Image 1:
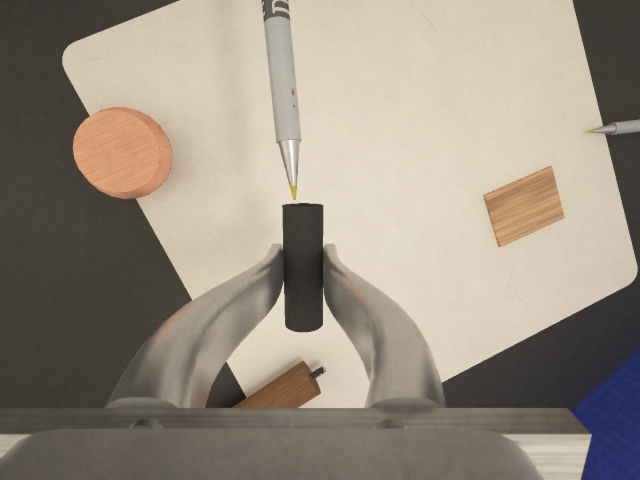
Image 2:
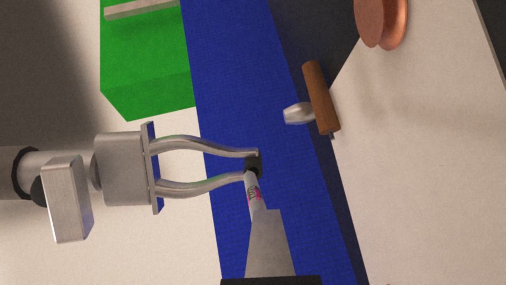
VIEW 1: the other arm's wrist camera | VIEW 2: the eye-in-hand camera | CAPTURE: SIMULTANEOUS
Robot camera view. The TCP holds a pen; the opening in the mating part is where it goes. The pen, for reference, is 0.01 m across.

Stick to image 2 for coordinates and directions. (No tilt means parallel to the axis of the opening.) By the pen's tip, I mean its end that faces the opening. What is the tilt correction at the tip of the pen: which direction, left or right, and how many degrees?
Right, 4°
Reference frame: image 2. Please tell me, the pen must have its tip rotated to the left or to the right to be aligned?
To the right.
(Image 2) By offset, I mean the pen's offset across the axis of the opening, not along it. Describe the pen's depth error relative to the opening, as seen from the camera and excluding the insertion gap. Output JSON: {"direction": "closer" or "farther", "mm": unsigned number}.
{"direction": "closer", "mm": 2.6}
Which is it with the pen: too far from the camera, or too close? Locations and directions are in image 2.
Too close to the camera, 2.6 mm.
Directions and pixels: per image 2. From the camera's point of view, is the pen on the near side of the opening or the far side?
The near side.
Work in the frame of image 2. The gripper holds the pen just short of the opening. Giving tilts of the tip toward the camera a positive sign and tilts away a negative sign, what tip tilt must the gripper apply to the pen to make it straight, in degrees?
+5°
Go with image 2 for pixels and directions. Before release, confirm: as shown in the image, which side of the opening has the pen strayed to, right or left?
Left
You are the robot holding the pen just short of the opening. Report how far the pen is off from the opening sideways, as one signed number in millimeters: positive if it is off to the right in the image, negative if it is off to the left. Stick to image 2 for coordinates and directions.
-4.8 mm
